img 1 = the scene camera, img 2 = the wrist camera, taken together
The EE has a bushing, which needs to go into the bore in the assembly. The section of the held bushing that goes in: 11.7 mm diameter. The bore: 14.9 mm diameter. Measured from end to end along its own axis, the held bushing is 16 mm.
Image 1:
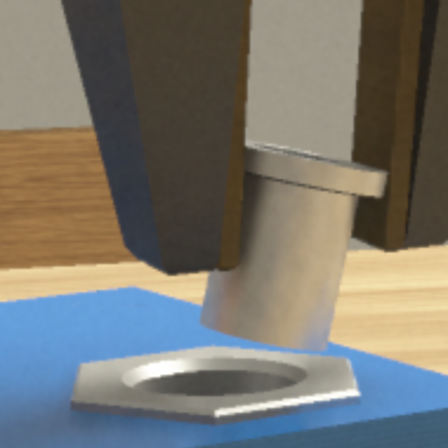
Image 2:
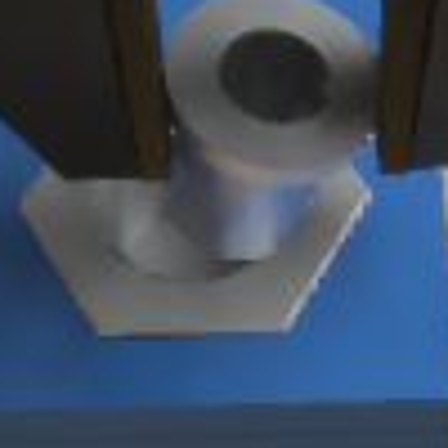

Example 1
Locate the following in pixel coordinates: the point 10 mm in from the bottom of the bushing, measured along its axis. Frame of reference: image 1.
(285, 223)
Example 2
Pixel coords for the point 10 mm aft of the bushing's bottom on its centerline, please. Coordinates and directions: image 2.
(259, 124)
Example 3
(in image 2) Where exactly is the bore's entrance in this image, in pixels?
(193, 195)
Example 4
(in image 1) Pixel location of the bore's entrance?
(214, 376)
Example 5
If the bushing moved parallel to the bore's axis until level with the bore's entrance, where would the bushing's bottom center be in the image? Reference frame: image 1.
(263, 376)
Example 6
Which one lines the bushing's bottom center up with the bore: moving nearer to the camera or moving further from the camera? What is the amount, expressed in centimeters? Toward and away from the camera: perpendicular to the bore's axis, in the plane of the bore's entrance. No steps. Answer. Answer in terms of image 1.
0.05 cm further
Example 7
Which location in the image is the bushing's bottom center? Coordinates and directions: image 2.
(235, 195)
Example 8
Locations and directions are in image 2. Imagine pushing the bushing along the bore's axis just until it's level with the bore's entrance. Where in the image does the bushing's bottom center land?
(237, 221)
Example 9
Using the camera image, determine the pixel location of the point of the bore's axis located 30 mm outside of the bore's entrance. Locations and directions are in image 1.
(206, 29)
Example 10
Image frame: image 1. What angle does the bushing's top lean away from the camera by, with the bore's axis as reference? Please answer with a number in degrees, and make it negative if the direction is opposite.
4
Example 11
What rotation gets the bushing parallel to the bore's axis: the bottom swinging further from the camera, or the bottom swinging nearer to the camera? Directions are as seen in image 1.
Further
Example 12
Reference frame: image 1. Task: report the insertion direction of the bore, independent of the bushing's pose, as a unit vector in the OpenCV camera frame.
[0.02, 0.94, 0.35]
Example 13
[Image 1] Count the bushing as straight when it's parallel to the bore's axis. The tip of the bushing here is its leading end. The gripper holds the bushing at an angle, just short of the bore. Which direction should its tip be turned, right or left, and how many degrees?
Right, 13 degrees
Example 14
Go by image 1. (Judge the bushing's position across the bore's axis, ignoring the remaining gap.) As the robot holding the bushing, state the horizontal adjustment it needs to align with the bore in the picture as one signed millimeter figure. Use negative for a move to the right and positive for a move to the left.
+4.4 mm
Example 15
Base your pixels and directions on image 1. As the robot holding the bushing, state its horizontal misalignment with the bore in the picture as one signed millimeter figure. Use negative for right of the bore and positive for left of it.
-4.4 mm
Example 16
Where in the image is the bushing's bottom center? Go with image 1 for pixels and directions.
(263, 335)
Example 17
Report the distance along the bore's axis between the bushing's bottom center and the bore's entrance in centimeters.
0.37 cm
